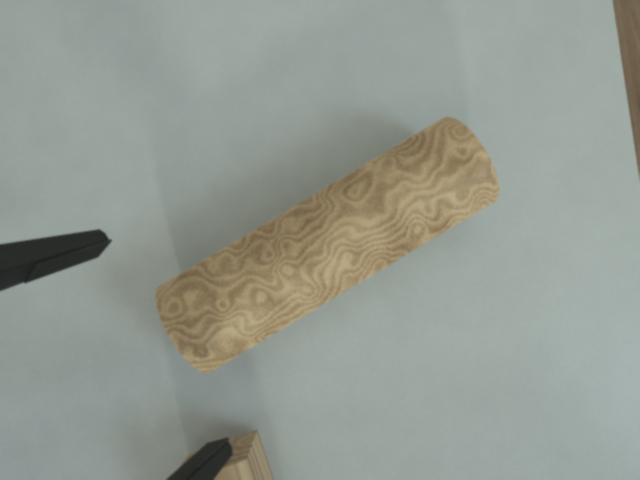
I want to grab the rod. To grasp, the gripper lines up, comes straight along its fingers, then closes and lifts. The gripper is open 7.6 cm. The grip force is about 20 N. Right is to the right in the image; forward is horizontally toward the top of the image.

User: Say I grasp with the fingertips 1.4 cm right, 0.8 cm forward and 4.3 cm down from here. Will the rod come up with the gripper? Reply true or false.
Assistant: true
